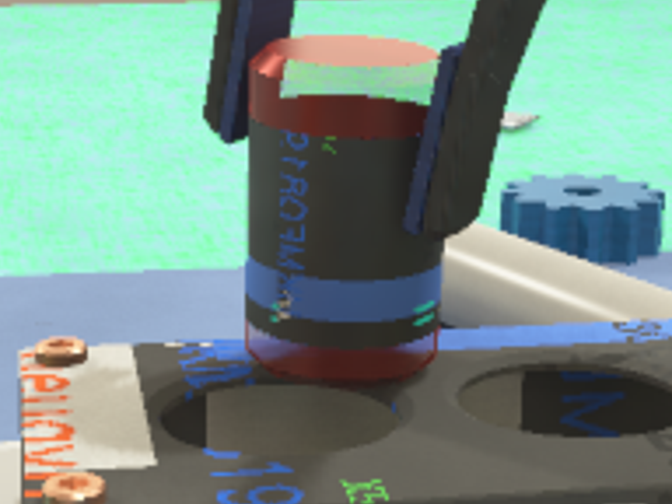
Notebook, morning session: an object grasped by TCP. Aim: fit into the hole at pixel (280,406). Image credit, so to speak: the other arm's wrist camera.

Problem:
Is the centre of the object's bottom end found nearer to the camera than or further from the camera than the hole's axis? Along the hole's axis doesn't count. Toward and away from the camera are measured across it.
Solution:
further
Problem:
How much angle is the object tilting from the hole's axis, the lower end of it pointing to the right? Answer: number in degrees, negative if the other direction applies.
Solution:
-2
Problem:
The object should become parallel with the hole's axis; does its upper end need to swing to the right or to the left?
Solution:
left
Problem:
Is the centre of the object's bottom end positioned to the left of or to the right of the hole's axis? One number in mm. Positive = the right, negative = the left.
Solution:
7.5
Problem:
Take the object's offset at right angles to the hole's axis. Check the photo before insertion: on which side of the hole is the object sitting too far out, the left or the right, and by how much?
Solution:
The right, 7.5 mm
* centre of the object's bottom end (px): (340, 360)
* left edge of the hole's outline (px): (159, 406)
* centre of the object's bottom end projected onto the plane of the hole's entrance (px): (340, 364)
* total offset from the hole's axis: 17.7 mm
